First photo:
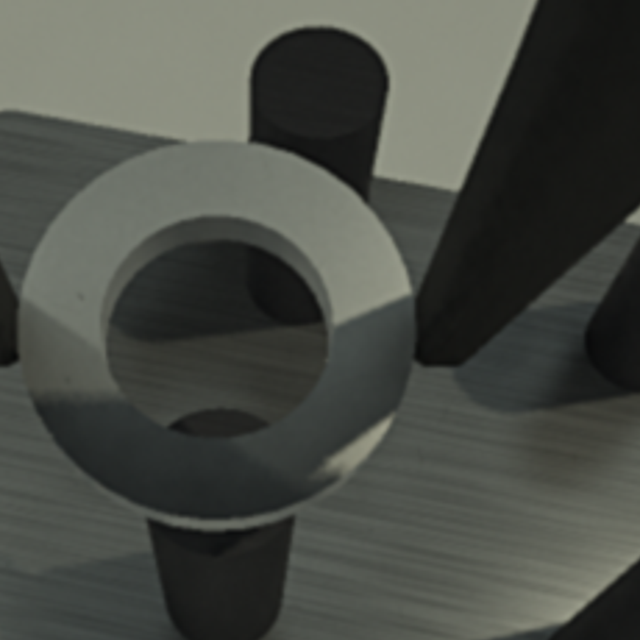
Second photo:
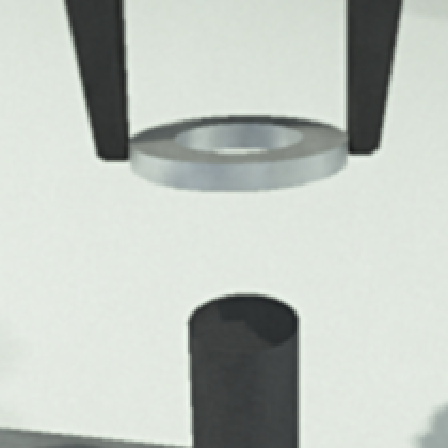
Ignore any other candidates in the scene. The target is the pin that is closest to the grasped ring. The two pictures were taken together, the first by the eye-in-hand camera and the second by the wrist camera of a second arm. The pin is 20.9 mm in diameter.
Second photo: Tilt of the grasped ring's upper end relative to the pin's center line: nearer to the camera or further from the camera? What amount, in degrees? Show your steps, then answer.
If it were straight, the grasped ring would be seen about 66° from end-on
It's seen about 76° from end-on
Its upper end leans 76 - 66 = 10° further from the camera, so its bottom points nearer to the camera
Answer: Further, 10°
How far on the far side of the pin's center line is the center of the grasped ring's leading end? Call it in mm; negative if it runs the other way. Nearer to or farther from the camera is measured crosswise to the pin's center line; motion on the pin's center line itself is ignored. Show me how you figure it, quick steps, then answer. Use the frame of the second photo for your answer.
The second photo: bottom at [239, 163], pin at [243, 321]
The first photo: bottom at [217, 343], pin at [219, 480]
Let g be the gap along the axis, d the offset away from the second photo's camera, and s the offset to the right in the second photo
s ≈ -0.2 mm
In the second photo it looks 27.2 mm out along the axis: 0.85 g + 0.52 d = 27.2
In the first photo it looks 13.5 mm out along the axis: 0.4 g - 0.91 d + 0.04 s = 13.5
Solving: g = 32.4 mm, d = -0.6 mm
Answer: -0.6
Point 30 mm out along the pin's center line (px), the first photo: [215, 360]
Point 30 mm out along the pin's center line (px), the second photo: [240, 174]
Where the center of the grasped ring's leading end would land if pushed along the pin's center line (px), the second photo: [242, 323]
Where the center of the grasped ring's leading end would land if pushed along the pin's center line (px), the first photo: [221, 476]
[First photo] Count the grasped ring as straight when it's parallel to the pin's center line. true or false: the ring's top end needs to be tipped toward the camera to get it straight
false
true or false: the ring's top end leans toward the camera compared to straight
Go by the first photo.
true
